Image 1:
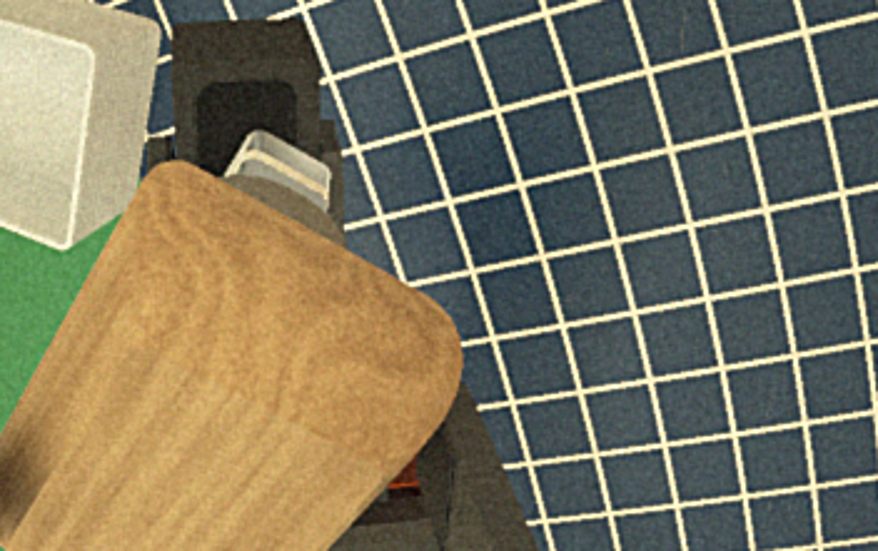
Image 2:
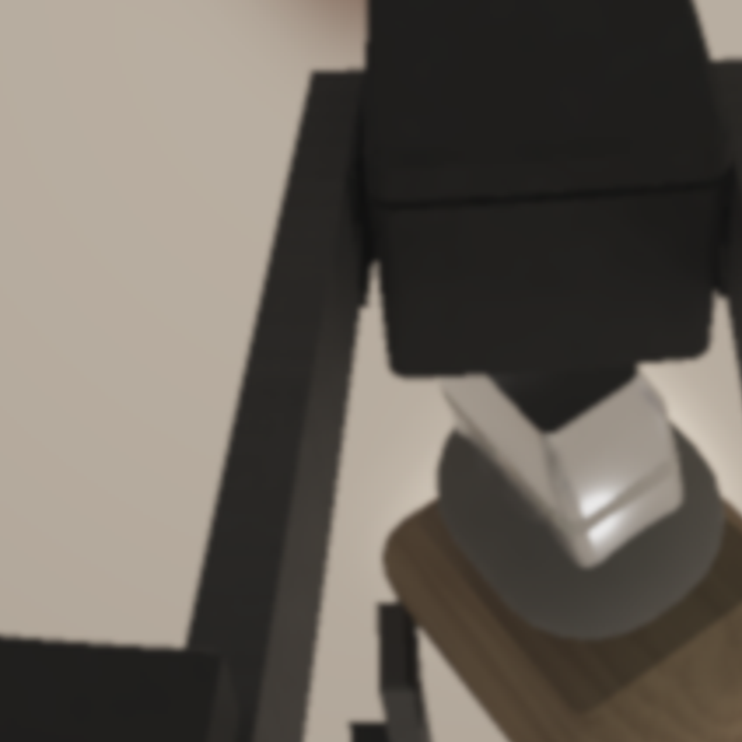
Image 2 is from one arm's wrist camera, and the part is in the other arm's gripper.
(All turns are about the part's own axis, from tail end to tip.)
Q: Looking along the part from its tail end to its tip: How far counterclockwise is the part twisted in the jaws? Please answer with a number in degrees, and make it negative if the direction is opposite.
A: -30

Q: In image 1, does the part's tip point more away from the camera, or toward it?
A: away
